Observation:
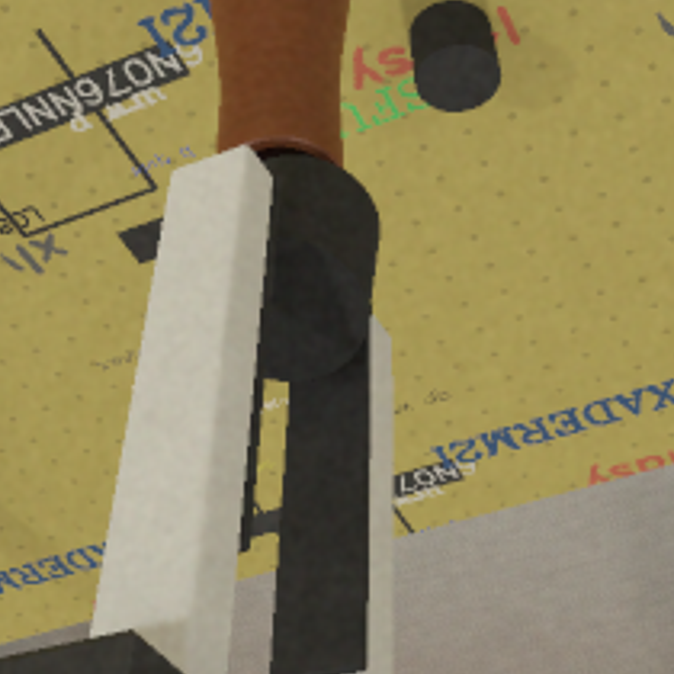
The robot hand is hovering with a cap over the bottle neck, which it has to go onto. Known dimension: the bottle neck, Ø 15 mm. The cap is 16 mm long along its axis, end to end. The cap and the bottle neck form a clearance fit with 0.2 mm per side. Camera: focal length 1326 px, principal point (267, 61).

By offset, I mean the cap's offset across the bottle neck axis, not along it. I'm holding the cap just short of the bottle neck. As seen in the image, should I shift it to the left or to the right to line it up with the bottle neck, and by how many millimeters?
To the left, 2.3 mm
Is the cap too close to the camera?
No.
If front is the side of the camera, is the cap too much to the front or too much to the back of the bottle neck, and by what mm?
Too much to the back, 1.6 mm.
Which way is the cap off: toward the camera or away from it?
Away from the camera, 1.6 mm.
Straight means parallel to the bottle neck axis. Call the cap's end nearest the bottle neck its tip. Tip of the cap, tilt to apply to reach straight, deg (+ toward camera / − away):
12°
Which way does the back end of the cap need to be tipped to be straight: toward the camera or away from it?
The back end needs to be tipped away from the camera.
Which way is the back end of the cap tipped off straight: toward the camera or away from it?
The back end is tipped toward the camera.
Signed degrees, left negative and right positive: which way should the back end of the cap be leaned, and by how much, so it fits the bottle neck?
+8°
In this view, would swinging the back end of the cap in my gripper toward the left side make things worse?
Yes
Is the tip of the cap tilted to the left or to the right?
The tip is tilted to the right.
